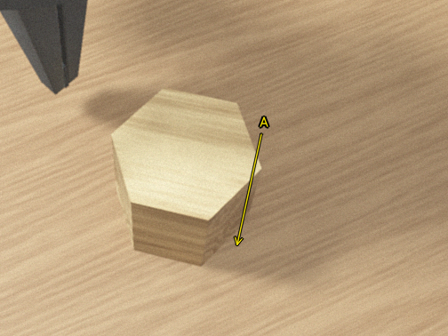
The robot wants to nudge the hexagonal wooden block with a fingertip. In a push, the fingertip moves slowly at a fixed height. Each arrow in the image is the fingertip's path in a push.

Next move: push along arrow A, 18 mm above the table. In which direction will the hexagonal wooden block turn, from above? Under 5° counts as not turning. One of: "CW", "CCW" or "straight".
CW

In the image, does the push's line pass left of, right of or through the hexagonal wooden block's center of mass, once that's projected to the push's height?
Right of it

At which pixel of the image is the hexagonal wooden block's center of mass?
[183, 180]

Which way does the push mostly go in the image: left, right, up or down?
down
